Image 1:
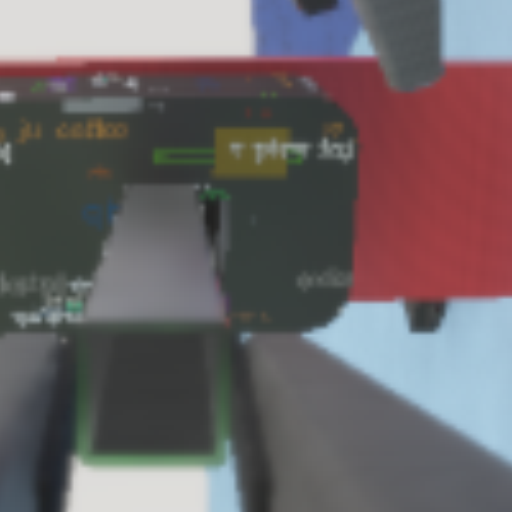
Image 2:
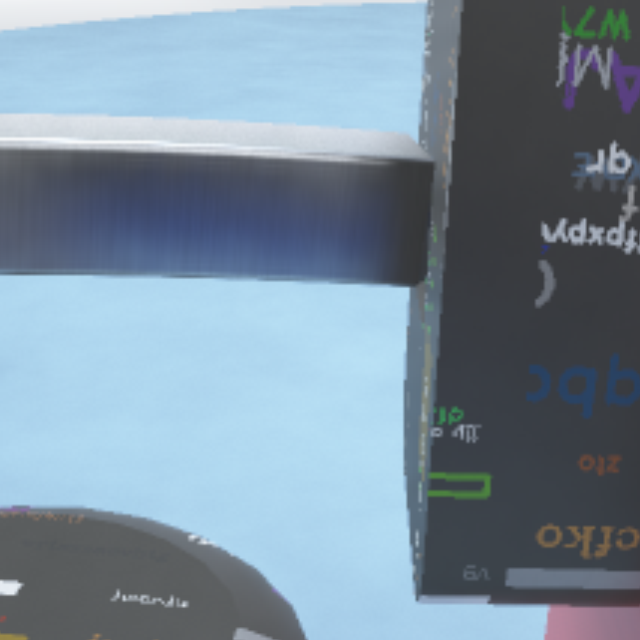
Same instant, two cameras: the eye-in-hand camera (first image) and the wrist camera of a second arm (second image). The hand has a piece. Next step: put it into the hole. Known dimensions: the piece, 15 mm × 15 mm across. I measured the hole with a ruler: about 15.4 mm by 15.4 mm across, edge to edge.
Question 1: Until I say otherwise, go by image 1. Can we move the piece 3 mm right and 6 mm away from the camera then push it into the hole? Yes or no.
No. Tilt the piece's back end 11° away from the camera, pivoting on its tip. Then make that move, and slide it straight in.
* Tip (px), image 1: [161, 221]
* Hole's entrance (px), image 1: [183, 239]
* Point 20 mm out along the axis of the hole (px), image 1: [192, 270]
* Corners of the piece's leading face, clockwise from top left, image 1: [125, 185], [197, 185], [197, 256], [125, 256]
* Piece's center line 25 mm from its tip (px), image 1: [160, 237]
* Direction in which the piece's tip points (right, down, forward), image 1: [0.01, -0.15, 0.99]
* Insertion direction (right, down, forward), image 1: [-0.07, -0.32, 0.94]
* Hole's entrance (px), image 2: [423, 236]
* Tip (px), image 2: [411, 208]
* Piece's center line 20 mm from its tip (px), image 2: [237, 198]
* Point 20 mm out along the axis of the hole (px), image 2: [255, 231]
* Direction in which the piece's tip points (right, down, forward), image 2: [0.96, -0.01, 0.27]
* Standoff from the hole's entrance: 2 mm
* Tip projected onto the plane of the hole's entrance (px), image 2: [428, 208]
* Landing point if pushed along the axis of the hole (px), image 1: [161, 218]
